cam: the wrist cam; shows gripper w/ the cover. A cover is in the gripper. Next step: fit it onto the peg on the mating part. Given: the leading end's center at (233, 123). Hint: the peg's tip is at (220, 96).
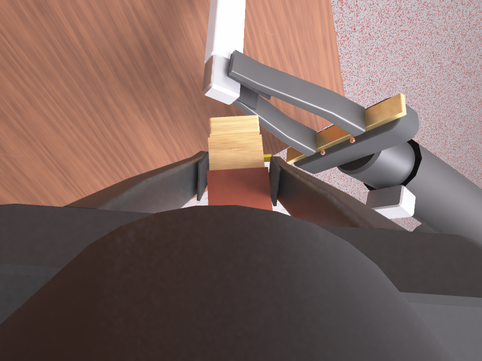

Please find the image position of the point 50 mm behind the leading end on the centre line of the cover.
(238, 196)

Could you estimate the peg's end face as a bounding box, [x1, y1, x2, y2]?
[204, 87, 237, 104]

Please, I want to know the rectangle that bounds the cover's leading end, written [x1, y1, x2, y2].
[208, 114, 258, 132]

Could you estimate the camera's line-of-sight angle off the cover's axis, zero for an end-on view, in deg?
63°

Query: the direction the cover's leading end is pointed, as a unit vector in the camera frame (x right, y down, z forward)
[-0.07, -0.95, 0.29]

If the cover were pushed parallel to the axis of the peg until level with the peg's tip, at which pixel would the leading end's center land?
(235, 89)

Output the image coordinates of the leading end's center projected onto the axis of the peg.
(218, 129)

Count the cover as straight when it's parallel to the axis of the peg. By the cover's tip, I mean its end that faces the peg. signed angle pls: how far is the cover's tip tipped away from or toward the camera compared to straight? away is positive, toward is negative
-2°

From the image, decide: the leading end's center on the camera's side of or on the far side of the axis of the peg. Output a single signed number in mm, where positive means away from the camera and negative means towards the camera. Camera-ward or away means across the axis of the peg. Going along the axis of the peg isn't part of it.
-10

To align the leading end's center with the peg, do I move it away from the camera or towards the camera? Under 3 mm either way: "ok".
away

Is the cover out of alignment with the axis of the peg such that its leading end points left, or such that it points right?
left

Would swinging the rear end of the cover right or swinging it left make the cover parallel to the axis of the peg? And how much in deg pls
left, 7°

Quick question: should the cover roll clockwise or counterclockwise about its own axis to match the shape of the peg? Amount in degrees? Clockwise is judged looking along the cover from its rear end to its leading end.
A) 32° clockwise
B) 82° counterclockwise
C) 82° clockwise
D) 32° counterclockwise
A

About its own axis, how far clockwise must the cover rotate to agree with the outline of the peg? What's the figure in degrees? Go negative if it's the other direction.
+32

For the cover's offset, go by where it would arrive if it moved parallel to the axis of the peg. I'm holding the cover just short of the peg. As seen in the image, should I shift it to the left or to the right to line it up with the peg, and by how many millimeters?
To the left, 10 mm
